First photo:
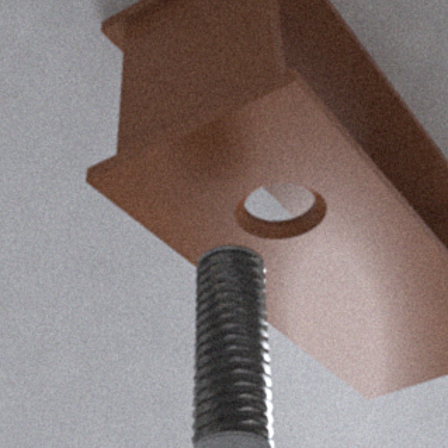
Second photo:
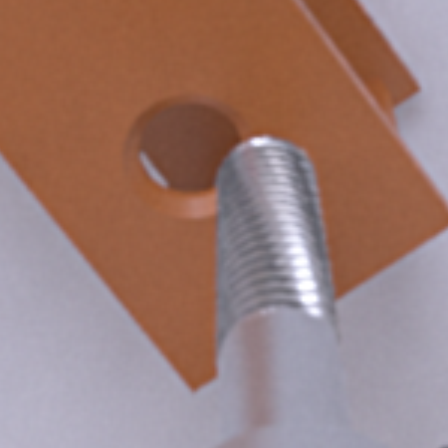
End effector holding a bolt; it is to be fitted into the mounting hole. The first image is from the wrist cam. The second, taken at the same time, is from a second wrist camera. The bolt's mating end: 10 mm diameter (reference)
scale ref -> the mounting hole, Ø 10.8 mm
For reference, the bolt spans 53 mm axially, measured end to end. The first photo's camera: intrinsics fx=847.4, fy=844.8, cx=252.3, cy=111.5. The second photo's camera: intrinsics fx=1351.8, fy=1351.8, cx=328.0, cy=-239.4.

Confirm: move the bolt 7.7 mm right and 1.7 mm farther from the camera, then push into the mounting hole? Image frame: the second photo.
No. That move goes the wrong way. Shift the bolt 7.7 mm left and 1.7 mm farther from the camera. Then slide it straight in.
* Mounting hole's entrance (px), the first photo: (280,212)
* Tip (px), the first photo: (230,263)
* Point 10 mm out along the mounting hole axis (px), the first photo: (286,269)
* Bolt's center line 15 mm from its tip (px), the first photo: (231,358)
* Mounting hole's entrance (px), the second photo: (190,156)
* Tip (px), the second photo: (266,181)
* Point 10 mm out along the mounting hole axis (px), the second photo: (185,206)
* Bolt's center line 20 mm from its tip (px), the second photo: (275,306)
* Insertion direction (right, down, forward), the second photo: [-0.05, -0.19, 0.98]
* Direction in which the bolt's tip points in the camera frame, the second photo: [-0.08, -0.21, 0.97]
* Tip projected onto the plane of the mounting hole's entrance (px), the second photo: (265,143)
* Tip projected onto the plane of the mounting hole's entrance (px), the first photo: (228,218)
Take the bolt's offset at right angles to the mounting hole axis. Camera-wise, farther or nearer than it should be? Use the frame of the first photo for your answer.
Farther
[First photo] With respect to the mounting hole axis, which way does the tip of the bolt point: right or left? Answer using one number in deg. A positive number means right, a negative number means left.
2
